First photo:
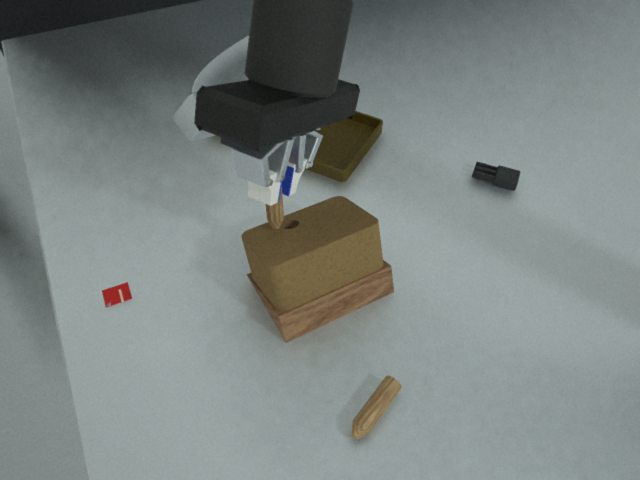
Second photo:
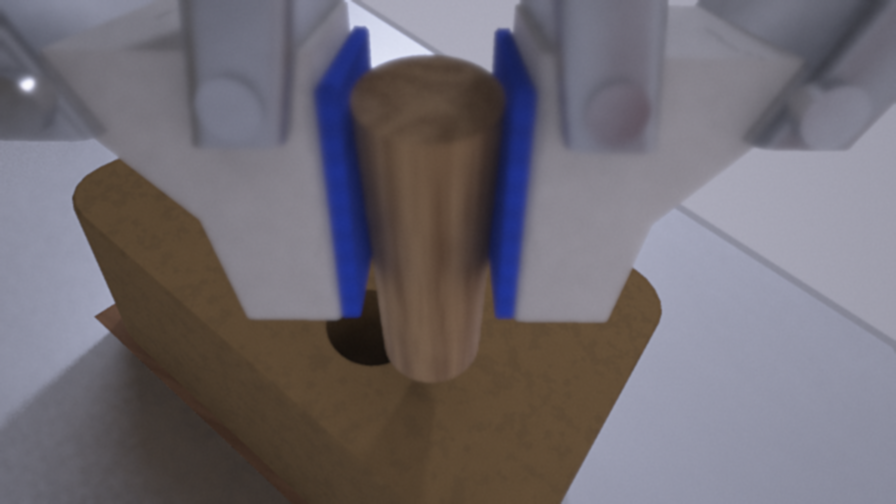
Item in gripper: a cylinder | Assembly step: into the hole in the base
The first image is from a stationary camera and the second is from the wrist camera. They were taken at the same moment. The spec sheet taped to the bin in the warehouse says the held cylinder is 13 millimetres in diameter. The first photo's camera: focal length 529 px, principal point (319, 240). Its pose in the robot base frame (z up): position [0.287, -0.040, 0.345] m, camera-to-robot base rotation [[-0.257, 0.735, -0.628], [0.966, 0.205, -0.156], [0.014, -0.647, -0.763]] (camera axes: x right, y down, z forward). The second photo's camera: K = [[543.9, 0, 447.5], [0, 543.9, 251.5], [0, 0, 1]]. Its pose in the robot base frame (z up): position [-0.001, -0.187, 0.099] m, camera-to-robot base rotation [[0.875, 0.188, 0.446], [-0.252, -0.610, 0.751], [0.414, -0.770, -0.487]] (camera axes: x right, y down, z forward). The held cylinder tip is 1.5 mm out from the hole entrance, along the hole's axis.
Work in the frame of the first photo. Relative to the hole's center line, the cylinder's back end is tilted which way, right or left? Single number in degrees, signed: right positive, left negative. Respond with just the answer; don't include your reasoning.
8
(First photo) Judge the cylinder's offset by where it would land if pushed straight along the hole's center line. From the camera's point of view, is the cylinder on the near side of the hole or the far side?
The near side.
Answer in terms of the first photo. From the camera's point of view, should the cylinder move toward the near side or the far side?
Toward the far side.
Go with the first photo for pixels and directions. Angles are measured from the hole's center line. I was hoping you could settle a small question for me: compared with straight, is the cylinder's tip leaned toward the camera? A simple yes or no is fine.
Yes
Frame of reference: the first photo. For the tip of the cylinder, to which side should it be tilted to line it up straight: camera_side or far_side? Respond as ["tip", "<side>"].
["tip", "far_side"]
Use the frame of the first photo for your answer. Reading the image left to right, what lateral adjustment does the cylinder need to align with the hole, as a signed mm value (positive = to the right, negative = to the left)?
+11.1 mm
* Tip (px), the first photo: (276, 228)
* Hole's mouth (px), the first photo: (290, 224)
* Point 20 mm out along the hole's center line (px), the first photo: (285, 201)
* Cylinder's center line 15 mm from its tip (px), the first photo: (274, 209)
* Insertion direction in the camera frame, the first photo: [0.16, 0.84, 0.51]
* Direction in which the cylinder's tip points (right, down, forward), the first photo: [0.05, 0.93, 0.36]
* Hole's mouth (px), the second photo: (371, 326)
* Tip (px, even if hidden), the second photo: (432, 366)
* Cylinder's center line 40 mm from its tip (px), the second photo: (429, 160)
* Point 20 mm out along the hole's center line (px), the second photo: (388, 246)
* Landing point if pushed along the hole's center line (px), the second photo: (430, 371)
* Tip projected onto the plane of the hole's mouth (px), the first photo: (276, 229)
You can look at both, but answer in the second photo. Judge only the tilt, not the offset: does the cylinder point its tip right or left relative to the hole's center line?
Right
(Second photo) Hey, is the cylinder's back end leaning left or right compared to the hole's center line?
Left
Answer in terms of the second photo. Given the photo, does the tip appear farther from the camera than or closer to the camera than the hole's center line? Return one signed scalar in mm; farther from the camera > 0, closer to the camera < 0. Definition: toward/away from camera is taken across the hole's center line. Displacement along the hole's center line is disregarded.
-4.4
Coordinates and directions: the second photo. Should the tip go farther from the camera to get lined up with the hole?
Yes
